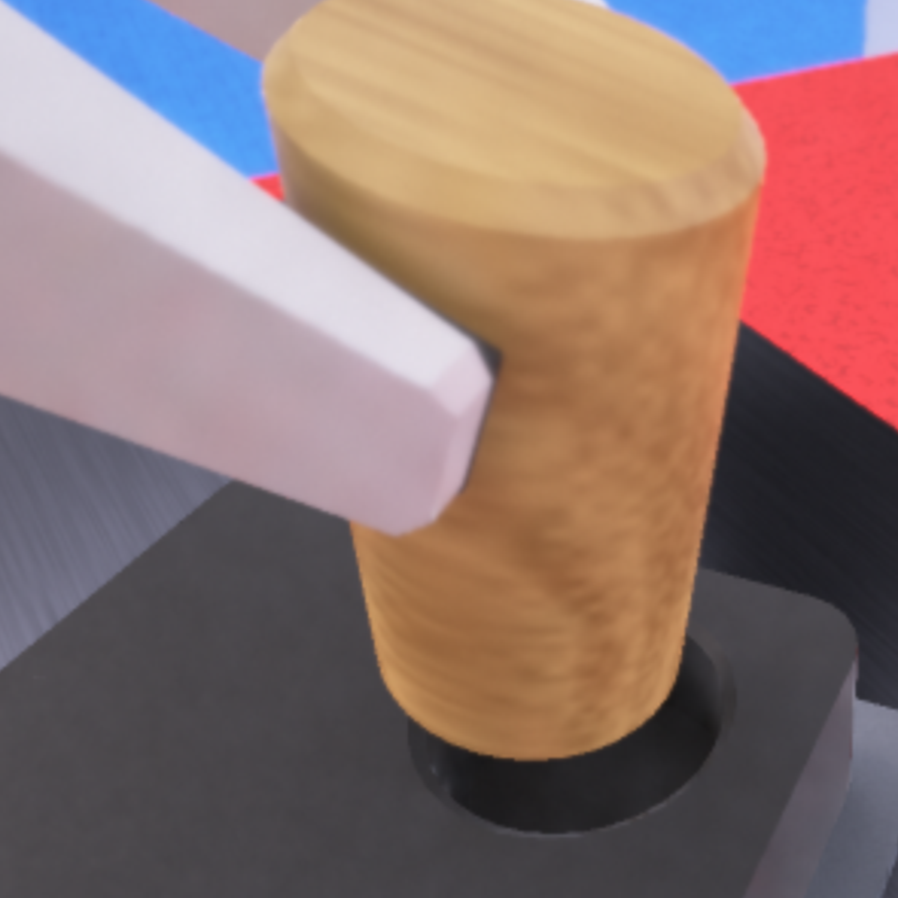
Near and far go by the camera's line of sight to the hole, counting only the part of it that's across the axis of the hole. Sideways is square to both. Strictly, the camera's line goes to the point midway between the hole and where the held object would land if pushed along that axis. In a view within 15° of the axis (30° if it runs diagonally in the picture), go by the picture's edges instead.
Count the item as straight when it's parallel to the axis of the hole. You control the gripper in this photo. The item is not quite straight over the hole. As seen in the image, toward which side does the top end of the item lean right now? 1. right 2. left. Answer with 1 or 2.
1

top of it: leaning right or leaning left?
right

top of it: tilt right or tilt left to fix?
left

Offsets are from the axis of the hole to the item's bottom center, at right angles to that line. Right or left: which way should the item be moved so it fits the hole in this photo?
right

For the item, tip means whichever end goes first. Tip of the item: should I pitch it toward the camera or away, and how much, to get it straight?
Toward, 7°
